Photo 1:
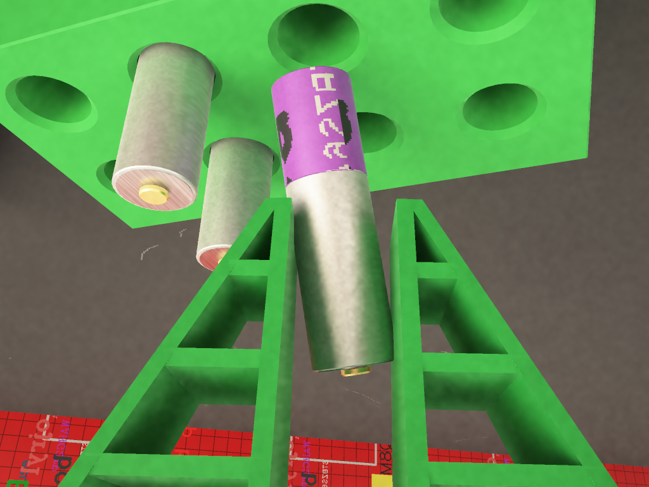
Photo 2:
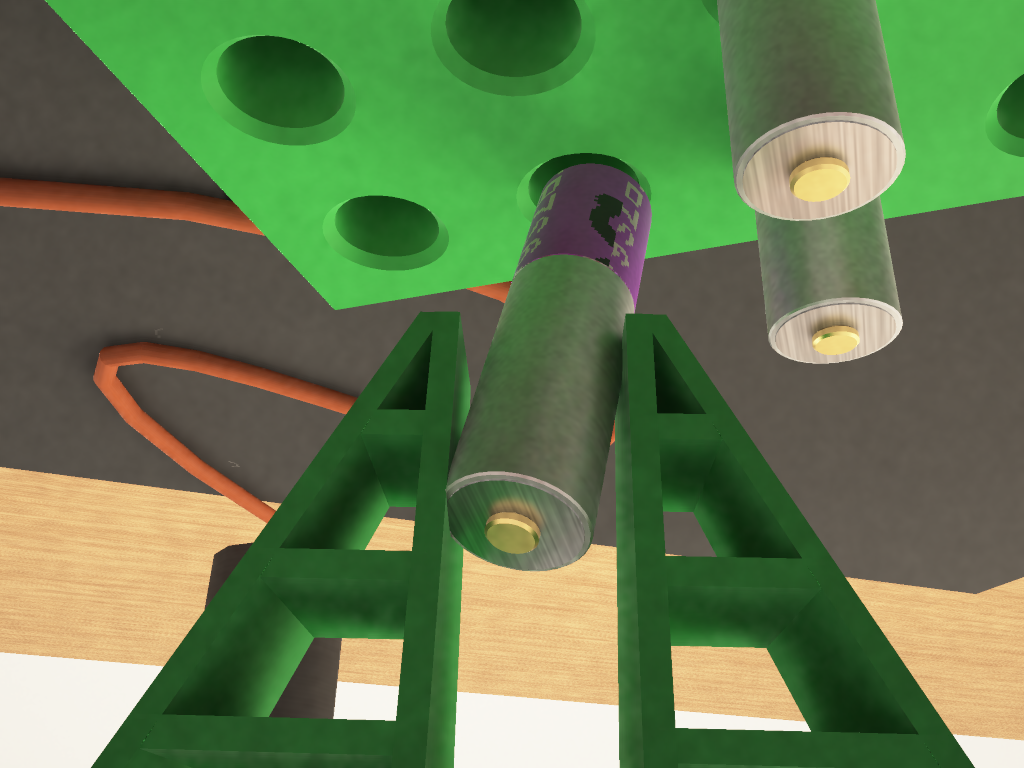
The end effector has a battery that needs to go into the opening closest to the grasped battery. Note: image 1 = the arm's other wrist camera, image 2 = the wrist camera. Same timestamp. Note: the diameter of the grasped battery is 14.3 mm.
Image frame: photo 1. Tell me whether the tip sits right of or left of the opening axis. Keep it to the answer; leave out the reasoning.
left

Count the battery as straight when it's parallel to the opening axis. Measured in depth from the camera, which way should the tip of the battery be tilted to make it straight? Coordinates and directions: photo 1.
Away from the camera

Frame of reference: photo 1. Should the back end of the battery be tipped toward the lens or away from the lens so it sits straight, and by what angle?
Toward the lens, 17.0°

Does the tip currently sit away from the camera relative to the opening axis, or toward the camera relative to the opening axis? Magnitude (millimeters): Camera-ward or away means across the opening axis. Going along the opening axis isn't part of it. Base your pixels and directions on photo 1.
4.3 mm away

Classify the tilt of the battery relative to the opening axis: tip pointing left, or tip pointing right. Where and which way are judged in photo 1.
left

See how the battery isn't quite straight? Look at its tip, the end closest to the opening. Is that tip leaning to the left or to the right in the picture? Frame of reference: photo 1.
Left

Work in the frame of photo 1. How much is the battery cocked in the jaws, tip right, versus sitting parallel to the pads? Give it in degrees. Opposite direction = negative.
-9.8

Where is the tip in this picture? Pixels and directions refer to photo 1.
x=310, y=83

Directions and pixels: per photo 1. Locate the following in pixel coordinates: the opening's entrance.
x=318, y=43

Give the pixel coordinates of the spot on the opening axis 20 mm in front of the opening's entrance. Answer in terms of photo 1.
x=313, y=135

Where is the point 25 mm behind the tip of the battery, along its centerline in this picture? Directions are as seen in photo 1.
x=332, y=219

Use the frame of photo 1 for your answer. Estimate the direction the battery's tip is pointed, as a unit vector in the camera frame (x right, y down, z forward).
[-0.15, -0.97, 0.17]

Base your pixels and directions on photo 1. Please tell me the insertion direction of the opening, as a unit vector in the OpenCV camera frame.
[0.03, -0.89, 0.46]

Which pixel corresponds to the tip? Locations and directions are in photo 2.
x=595, y=211

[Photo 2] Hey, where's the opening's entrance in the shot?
x=583, y=198

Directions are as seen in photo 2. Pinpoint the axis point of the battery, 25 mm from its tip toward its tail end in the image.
x=561, y=343

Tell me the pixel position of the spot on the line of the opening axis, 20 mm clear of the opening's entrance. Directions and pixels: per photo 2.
x=584, y=328

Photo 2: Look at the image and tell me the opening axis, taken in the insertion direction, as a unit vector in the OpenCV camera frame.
[0.03, -0.89, 0.46]

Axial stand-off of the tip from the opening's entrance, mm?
5.4 mm

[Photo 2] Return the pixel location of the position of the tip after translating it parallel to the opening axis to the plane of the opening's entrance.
x=594, y=177

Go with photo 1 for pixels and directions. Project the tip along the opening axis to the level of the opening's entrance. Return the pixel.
x=311, y=60
